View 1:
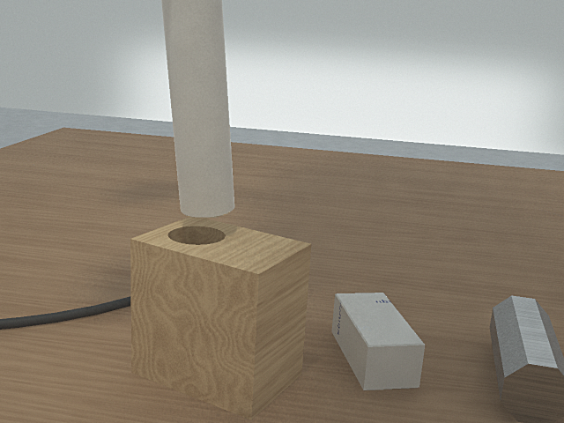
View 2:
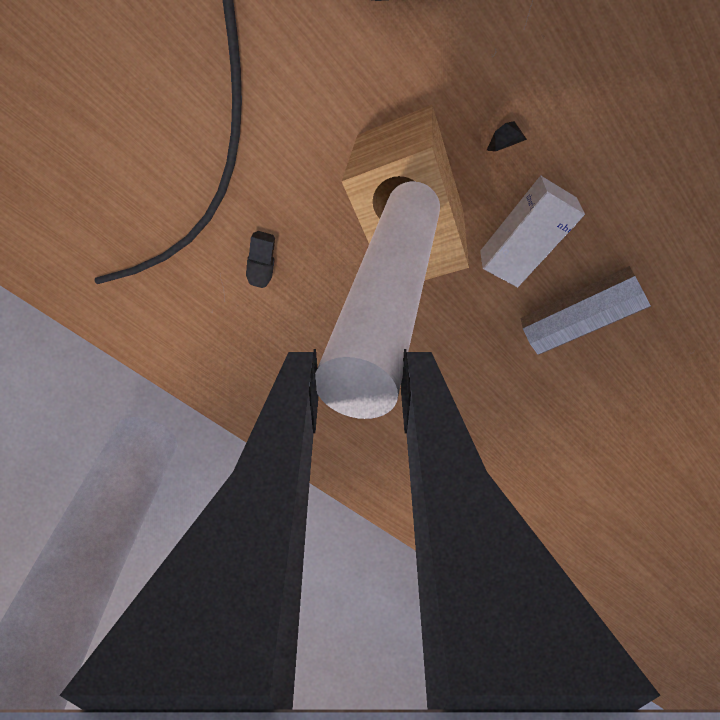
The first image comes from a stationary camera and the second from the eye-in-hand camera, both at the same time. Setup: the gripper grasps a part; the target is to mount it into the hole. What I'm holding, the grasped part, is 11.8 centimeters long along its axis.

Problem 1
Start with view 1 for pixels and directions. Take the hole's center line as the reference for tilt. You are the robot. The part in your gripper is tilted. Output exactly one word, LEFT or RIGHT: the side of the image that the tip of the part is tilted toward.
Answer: RIGHT
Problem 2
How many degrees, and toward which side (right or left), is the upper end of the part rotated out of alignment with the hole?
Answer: 6° to the left
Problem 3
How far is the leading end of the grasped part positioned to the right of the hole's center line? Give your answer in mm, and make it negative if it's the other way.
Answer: 4.6
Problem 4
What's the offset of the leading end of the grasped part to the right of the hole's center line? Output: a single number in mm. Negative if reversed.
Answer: 4.6
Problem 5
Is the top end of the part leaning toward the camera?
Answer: Yes
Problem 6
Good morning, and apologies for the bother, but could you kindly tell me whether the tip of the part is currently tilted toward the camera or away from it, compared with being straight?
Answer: Away
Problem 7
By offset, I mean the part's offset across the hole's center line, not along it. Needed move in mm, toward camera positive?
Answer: 6.1 mm
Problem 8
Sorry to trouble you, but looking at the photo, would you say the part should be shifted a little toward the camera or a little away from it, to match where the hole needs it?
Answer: toward
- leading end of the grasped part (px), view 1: [207, 209]
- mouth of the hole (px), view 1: [196, 235]
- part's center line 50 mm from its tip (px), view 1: [199, 97]
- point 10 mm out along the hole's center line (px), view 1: [197, 213]
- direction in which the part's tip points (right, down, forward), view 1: [0.03, 0.94, 0.34]
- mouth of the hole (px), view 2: [398, 202]
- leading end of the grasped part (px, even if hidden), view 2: [413, 206]
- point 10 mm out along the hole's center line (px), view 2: [397, 212]
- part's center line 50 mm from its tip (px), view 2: [395, 263]
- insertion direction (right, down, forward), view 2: [0.11, -0.68, 0.73]
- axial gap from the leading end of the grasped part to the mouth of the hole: 9.8 mm
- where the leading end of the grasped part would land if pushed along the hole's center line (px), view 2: [414, 197]
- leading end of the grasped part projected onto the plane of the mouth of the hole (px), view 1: [207, 230]
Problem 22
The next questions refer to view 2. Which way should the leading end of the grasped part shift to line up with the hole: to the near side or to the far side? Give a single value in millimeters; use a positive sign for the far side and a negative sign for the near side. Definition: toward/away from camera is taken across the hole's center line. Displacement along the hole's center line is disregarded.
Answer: 3.0
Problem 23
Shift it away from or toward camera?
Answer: Away
